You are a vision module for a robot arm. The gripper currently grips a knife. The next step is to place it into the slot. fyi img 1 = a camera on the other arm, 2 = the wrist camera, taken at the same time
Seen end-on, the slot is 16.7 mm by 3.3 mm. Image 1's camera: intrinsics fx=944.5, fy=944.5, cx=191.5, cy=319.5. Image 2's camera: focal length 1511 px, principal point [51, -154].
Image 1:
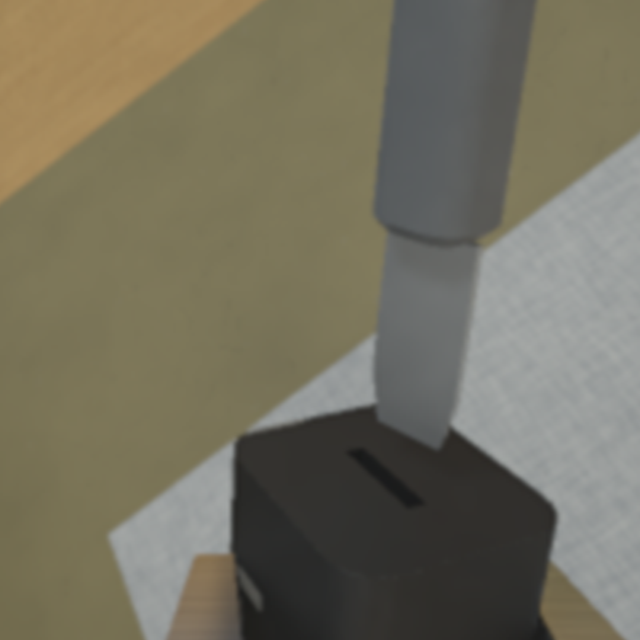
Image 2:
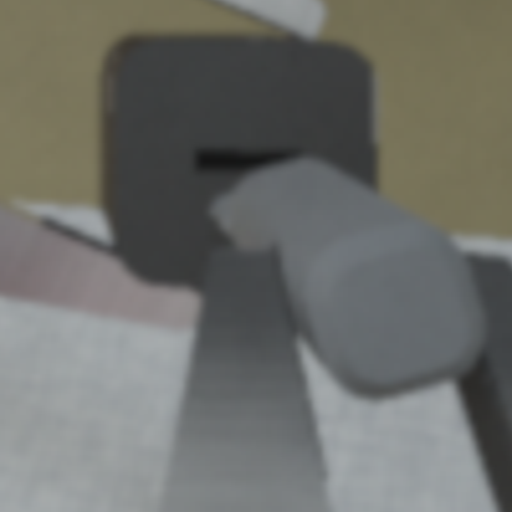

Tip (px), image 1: [408, 433]
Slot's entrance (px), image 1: [384, 476]
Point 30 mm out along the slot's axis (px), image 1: [405, 291]
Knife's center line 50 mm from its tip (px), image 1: [452, 93]
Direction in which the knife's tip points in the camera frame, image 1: [-0.02, 0.92, 0.40]
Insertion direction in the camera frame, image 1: [-0.01, 0.92, 0.40]
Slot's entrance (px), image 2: [248, 161]
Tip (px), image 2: [254, 189]
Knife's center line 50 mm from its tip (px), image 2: [318, 244]
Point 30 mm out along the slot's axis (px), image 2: [281, 184]
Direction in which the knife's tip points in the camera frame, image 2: [-0.01, 0.10, 1.00]
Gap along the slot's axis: 7 mm
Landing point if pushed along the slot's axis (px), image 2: [247, 183]
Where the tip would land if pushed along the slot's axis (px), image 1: [403, 472]

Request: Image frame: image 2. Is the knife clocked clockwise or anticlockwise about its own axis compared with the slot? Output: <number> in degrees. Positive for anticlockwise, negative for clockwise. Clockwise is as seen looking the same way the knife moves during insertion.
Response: 17

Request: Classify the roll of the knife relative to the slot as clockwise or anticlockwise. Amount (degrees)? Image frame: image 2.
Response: Anticlockwise, 17°

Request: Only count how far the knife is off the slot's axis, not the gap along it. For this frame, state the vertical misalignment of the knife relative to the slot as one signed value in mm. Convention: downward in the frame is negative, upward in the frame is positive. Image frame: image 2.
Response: -3 mm

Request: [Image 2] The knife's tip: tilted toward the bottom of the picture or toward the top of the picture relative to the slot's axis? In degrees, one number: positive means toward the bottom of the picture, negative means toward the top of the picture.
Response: 0

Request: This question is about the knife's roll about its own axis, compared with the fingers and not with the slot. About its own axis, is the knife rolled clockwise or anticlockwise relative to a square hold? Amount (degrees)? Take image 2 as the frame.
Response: Anticlockwise, 17°
